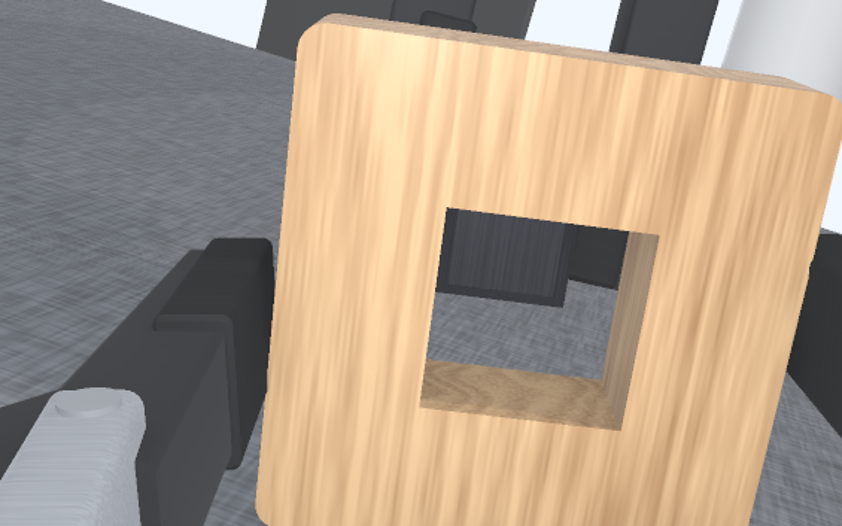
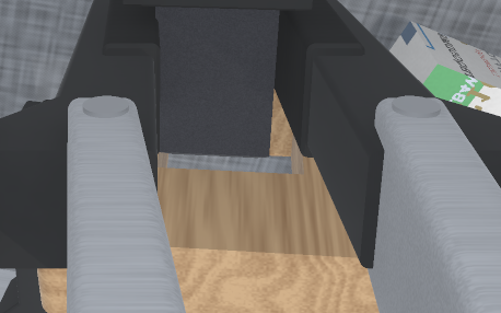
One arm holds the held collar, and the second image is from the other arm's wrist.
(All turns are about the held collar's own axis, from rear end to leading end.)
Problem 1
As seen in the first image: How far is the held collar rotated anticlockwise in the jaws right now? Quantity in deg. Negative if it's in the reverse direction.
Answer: -8
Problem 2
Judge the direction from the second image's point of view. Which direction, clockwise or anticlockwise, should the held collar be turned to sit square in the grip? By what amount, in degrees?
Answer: Clockwise, 8 degrees
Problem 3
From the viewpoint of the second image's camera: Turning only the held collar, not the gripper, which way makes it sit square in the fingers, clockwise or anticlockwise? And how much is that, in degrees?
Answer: Clockwise, 8 degrees
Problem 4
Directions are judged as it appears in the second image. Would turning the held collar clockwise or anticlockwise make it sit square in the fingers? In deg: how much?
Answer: Clockwise, 8 degrees
